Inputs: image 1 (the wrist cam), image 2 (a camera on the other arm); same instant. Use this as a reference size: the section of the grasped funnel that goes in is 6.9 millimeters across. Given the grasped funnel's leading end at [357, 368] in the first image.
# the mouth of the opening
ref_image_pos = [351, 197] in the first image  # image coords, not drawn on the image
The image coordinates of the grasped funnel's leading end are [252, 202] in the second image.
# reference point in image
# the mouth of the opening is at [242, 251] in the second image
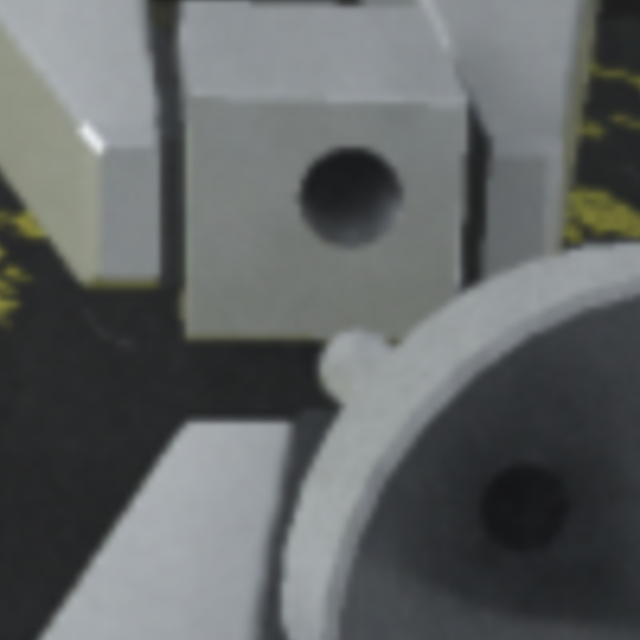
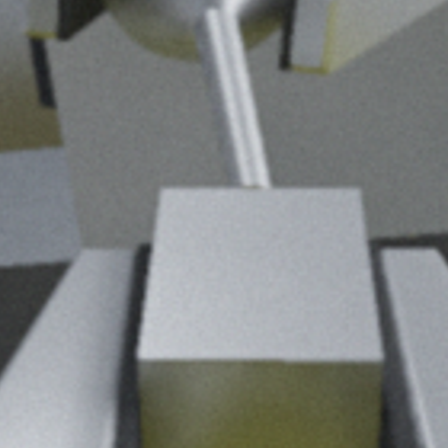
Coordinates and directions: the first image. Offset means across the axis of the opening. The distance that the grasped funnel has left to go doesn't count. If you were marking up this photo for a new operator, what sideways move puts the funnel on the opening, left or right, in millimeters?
Right, 2.5 mm
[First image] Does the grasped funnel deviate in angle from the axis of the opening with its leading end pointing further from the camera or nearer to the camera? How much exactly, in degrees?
7° further
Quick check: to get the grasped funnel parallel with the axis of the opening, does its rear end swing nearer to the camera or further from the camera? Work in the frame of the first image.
Further
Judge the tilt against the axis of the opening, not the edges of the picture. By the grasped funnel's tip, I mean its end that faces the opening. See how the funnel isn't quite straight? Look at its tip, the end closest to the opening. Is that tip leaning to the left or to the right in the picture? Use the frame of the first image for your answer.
Left
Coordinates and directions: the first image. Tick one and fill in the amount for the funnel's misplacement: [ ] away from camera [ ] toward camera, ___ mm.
Away from camera, 5.5 mm
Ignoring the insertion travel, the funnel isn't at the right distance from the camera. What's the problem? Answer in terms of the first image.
It's too far from the camera.
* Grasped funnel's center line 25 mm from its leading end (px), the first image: [433, 431]
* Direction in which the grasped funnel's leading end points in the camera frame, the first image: [-0.27, -0.25, 0.93]
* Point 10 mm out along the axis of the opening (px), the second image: [243, 213]
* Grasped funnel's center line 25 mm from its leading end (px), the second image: [231, 105]
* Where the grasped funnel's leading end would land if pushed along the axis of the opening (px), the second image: [251, 296]
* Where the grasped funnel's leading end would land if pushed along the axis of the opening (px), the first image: [335, 269]
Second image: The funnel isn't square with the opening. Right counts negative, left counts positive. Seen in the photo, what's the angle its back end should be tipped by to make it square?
-7°
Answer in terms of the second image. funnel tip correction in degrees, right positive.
-7
